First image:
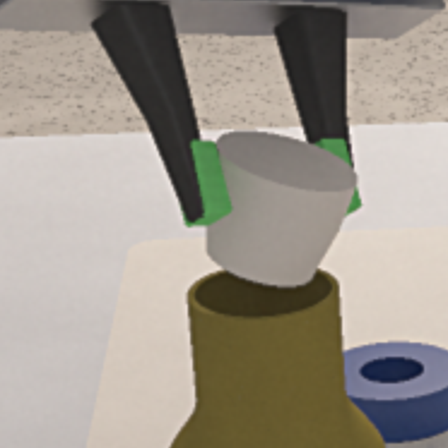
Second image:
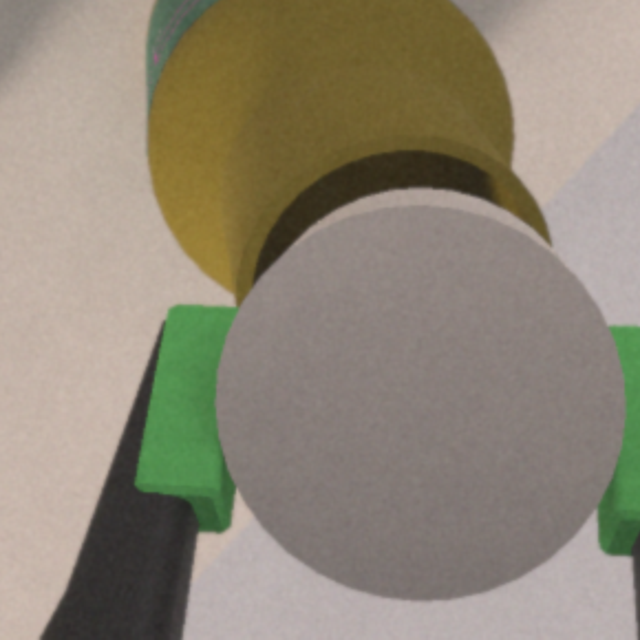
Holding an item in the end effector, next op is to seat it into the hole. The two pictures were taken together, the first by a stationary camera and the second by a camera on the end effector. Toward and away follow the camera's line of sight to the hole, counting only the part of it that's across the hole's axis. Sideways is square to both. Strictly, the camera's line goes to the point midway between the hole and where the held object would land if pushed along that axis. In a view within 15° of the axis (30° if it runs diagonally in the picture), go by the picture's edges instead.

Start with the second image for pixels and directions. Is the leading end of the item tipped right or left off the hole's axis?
Right
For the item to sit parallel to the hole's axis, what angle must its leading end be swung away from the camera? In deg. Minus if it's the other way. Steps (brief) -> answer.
Leading end at (422, 316)
20 mm back along its center line: (419, 392)
If it were straight, that would be at (481, 442)
The difference has a component of 63.1 px closer to the camera
At about 11.03 px/mm, that's 63.1 / 11.03 = 5.7 mm
Its rear end leans asin(5.7 / 20) = 17° that way, so its leading end points farther from the camera
So: -17
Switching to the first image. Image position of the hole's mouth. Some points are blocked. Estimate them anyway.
(263, 290)
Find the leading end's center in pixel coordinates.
(259, 261)
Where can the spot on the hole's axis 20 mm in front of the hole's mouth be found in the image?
(256, 200)
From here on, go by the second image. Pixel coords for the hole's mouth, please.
(399, 288)
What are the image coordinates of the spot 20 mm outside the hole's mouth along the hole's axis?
(449, 399)
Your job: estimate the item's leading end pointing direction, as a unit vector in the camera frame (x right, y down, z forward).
[0.05, -0.11, 0.99]
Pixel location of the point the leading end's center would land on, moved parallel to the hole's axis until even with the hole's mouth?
(407, 283)
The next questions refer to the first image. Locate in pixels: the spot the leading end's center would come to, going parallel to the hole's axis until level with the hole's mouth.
(261, 291)
